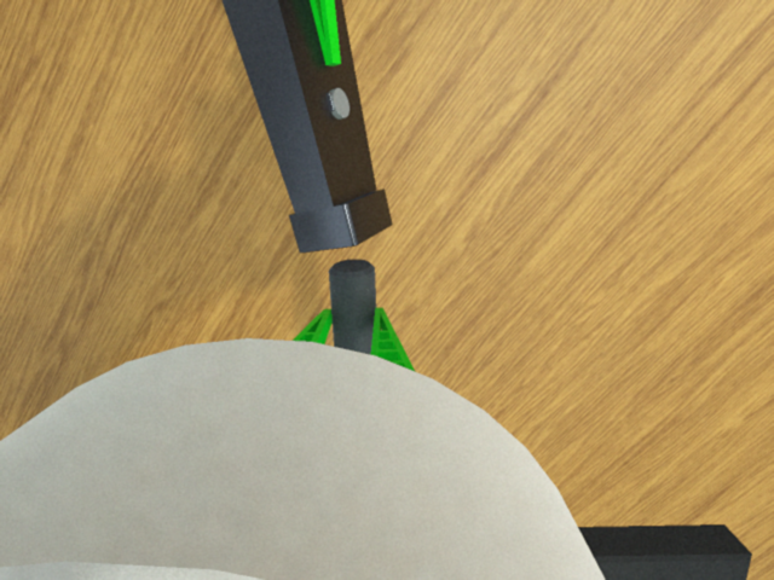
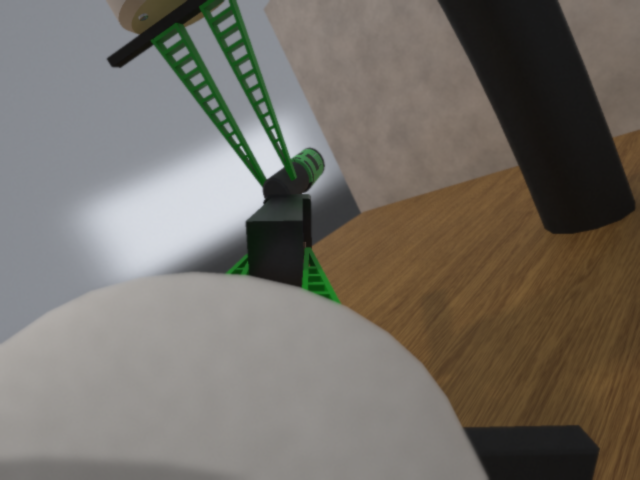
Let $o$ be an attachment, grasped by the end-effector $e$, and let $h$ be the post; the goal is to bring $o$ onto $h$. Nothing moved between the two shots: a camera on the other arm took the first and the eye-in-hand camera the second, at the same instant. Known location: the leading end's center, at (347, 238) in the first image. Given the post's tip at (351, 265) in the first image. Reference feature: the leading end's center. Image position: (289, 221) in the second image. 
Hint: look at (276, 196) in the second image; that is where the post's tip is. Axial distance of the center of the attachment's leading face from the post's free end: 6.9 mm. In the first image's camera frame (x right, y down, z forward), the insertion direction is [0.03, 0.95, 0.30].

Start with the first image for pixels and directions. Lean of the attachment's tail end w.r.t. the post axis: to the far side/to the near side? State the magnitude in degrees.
Far side, 1°

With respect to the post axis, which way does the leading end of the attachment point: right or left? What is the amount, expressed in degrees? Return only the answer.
Right, 11°

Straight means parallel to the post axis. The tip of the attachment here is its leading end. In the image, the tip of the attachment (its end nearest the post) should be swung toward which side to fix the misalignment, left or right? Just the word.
left

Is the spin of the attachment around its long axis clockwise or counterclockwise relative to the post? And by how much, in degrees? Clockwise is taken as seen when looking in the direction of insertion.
Clockwise, 26°

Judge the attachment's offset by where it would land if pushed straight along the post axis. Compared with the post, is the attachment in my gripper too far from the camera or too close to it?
It's too far from the camera.
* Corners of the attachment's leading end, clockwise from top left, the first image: (297, 254), (340, 232), (394, 224), (356, 246)
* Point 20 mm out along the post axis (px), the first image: (348, 211)
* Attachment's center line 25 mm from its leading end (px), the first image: (331, 176)
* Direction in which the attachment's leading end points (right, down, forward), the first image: [0.23, 0.93, 0.29]
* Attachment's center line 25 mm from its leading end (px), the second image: (286, 231)
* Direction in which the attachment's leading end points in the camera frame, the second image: [-0.01, -0.28, 0.96]
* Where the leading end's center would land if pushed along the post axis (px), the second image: (292, 217)
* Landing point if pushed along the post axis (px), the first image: (348, 255)
